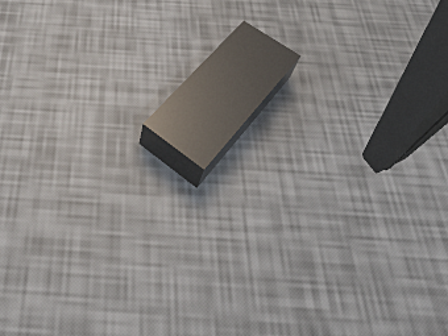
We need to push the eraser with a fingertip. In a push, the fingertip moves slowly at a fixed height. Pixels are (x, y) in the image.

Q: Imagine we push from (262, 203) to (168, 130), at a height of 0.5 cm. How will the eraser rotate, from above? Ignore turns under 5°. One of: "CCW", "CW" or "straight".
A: CW
